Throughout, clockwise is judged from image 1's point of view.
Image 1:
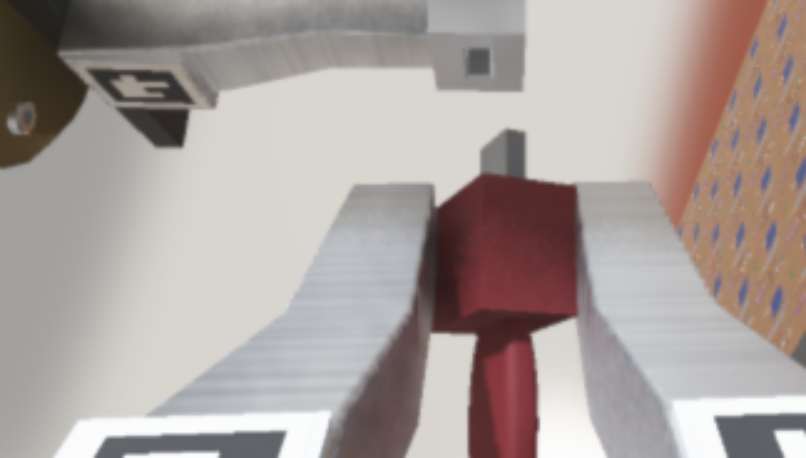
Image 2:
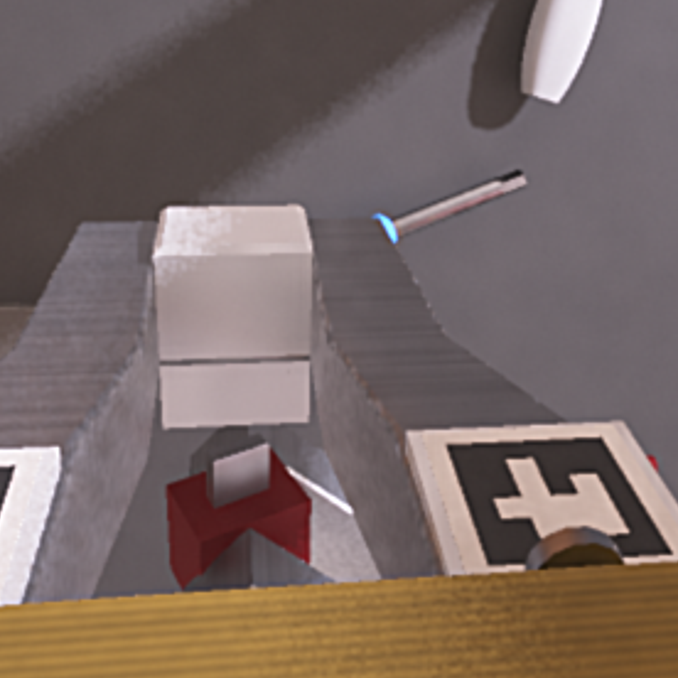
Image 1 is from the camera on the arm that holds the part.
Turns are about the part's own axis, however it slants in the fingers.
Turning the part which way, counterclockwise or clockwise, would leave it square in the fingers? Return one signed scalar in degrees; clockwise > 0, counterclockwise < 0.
-24
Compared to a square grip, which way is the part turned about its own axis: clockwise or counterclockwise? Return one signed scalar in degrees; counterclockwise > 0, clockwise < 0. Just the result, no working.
-24
